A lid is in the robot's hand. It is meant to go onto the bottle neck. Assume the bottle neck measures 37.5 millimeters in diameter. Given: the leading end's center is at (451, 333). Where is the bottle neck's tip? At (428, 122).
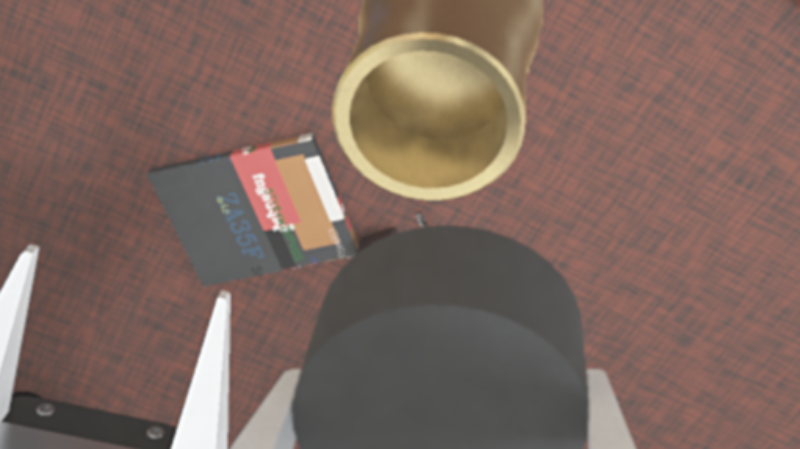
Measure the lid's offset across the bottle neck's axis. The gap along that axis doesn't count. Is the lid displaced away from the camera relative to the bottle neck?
Yes

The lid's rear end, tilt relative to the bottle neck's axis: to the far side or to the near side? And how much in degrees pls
1 degree to the near side

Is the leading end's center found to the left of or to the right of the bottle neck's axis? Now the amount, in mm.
10 mm right

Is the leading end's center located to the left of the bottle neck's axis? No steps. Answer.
no

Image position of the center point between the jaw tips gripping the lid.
(446, 378)

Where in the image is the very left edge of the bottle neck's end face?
(335, 107)

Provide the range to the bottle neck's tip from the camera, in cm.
17.8 cm

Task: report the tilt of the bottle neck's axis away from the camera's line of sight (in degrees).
31

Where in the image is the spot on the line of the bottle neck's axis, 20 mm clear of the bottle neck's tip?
(415, 180)

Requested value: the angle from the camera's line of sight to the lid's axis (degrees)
42

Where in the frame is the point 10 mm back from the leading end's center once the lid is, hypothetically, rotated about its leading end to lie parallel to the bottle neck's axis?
(445, 381)

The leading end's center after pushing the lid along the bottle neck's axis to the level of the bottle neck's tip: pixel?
(470, 179)

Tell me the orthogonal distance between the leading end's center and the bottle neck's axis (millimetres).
15
